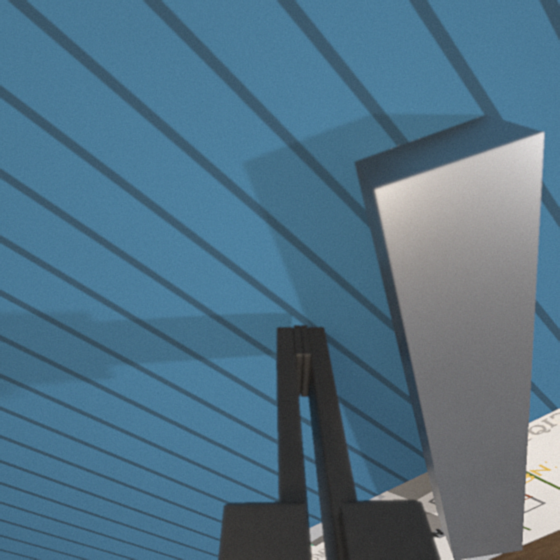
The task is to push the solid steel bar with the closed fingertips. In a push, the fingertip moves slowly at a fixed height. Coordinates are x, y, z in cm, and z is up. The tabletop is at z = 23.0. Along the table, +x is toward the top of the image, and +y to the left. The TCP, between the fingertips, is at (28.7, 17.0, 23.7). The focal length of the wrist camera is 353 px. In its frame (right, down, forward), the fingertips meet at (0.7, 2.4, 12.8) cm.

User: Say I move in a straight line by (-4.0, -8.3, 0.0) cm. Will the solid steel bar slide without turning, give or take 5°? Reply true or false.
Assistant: false

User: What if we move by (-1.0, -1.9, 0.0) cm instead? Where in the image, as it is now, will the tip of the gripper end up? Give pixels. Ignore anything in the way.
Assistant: (349, 364)

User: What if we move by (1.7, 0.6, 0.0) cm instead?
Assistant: (282, 309)
